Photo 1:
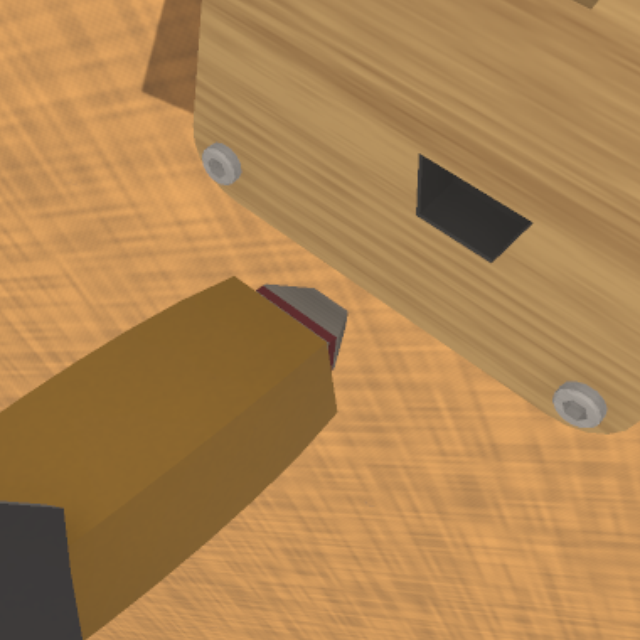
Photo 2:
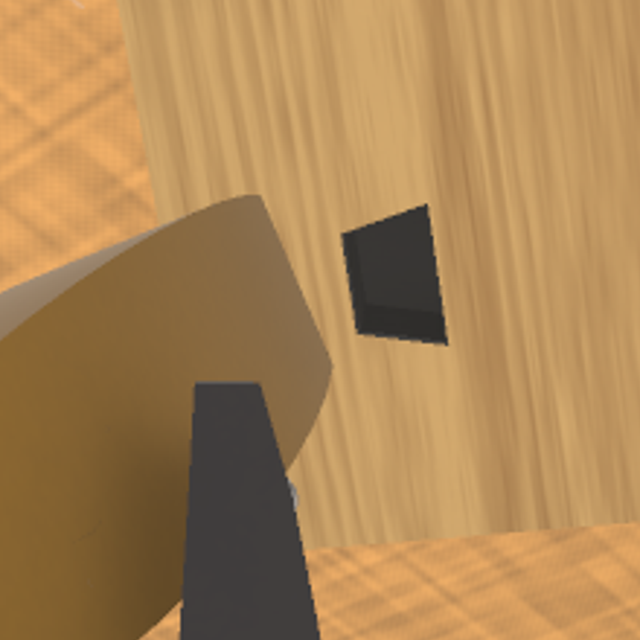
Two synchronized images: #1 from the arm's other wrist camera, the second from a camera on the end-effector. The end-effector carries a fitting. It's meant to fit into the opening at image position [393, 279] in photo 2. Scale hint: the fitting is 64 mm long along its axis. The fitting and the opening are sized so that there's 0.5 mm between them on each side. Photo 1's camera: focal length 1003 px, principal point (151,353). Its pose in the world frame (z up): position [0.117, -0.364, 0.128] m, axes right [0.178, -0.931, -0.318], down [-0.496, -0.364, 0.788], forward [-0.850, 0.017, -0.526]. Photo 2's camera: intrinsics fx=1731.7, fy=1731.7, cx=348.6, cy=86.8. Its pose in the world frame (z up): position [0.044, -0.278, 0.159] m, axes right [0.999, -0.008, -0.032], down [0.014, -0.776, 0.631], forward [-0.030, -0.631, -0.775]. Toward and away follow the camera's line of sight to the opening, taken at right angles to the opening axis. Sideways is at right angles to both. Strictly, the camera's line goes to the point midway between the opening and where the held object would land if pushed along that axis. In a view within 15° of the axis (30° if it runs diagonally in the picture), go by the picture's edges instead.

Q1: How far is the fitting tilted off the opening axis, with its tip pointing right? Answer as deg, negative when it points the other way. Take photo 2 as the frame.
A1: 8.9
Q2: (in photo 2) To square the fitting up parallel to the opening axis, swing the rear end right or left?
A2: right
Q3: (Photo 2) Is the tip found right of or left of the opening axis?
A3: left
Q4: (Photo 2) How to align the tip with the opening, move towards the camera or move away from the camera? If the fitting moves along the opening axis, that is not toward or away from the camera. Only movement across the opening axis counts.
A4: away
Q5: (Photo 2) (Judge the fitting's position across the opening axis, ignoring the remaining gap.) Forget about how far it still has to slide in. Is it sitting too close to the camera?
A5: Yes
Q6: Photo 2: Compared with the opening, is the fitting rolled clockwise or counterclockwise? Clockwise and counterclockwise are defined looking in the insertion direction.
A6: counterclockwise
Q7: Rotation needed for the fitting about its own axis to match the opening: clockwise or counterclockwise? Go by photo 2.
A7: clockwise
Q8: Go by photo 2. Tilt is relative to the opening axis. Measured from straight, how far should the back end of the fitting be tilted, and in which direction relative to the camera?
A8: 5.5°, away from the camera
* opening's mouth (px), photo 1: (463,213)
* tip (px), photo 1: (332,308)
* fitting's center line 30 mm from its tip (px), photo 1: (106,476)
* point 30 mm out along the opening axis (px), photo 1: (276,397)
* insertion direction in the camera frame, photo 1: [0.68, -0.60, 0.41]
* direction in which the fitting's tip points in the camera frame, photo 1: [0.78, -0.56, 0.27]
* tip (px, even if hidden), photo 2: (257,284)
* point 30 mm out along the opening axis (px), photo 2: (359,434)
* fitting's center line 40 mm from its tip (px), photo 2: (68,441)
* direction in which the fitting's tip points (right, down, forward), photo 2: [0.22, -0.12, 0.97]
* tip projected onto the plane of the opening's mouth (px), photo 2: (279,233)
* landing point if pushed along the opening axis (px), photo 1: (399,244)
